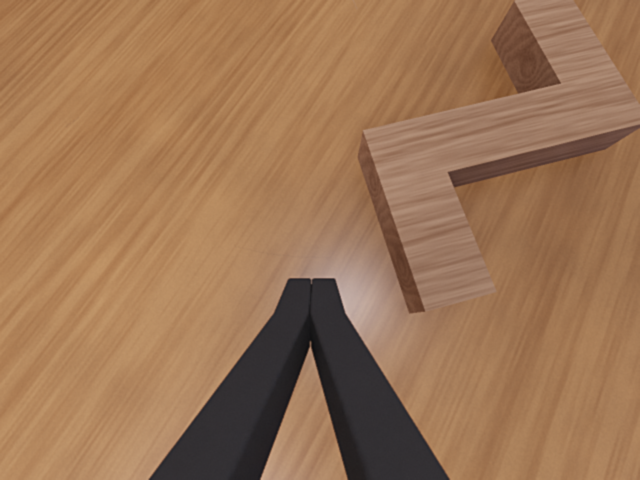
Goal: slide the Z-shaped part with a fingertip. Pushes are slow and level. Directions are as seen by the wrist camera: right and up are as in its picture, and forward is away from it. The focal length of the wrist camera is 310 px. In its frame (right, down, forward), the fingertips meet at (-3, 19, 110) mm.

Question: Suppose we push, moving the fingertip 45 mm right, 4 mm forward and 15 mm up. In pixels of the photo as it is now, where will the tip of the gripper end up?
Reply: (433, 251)

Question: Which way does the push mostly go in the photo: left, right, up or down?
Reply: right

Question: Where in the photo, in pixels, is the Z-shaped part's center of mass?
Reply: (493, 140)

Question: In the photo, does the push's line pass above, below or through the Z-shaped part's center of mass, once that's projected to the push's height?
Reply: Below it

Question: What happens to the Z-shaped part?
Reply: It slides, and turns counterclockwise by about 10° (seen from above).
